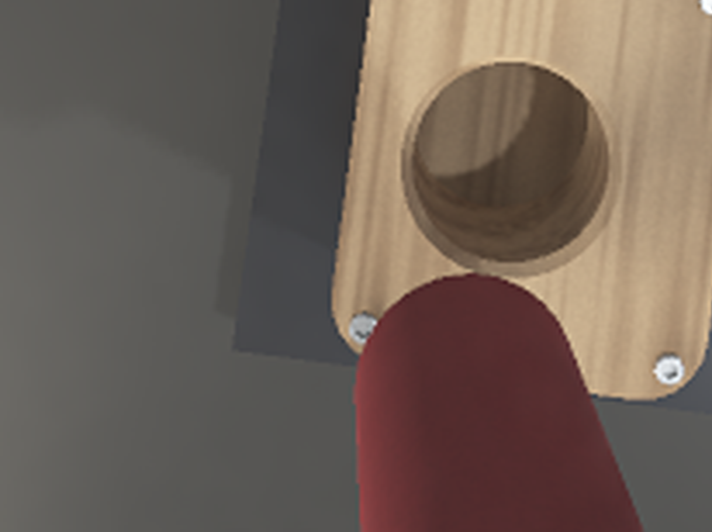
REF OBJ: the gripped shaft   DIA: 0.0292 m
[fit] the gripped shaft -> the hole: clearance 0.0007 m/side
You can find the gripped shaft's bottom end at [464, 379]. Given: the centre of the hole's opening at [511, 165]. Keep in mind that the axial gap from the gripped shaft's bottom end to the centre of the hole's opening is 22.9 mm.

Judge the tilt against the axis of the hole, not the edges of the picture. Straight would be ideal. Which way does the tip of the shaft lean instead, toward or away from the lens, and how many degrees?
Toward the lens, 2.0°
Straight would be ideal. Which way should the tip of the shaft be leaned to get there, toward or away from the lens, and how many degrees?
Away from the lens, 2.0°
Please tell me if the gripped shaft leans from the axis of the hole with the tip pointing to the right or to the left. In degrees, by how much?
left, 4.0°
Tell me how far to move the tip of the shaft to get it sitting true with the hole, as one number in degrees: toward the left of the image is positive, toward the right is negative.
-4.0°
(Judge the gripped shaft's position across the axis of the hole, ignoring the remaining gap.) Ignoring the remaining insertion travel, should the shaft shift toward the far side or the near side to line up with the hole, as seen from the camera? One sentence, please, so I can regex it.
It should shift toward the near side.
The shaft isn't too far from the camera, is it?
Yes, it is.
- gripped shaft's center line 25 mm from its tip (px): [491, 503]
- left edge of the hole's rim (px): [412, 181]
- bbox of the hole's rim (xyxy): [411, 64, 611, 267]
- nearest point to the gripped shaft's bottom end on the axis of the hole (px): [526, 225]
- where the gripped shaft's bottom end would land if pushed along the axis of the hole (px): [458, 299]
